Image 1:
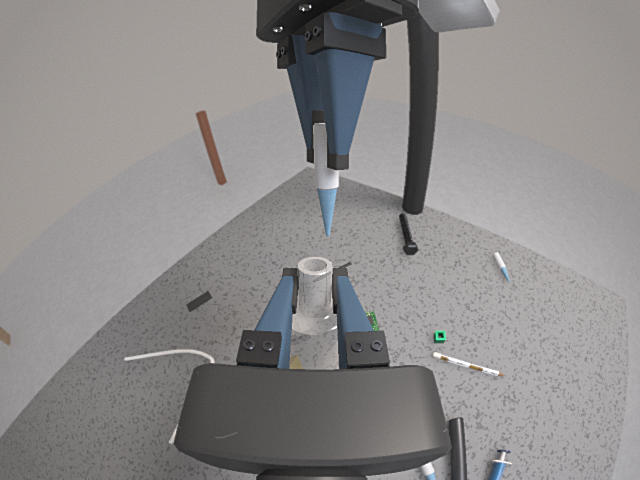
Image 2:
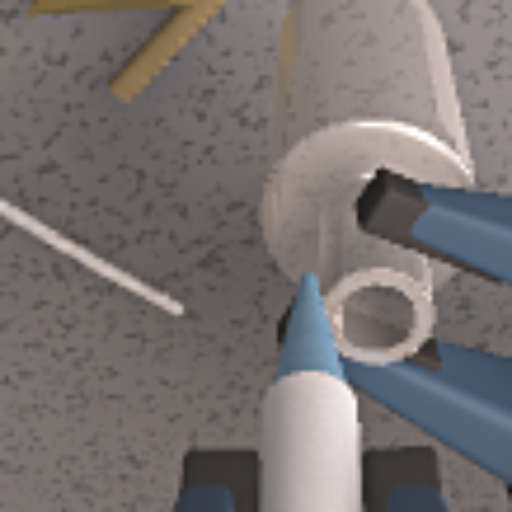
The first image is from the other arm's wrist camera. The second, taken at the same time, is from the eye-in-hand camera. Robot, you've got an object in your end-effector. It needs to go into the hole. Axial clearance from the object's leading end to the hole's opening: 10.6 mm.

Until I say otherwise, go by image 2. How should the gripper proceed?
Swing the object's rear end 2 degrees nearer to the camera, pivoting on its tip. Move the object 11.3 mm to the right and 15.5 mm further from the camera. Then slide it straight in.
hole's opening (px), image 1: [314, 264]
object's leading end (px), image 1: [327, 235]
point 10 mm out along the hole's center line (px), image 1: [314, 249]
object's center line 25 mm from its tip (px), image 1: [327, 196]
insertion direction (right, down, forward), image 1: [0.00, 0.90, 0.43]
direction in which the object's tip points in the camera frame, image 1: [0.03, 0.89, 0.46]
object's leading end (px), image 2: [308, 278]
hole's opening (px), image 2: [376, 318]
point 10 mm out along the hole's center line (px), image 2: [378, 352]
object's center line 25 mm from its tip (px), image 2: [308, 378]
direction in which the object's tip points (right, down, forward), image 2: [-0.02, -0.61, 0.79]
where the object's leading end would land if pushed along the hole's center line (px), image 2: [308, 243]
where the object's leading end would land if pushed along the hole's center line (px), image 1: [327, 250]
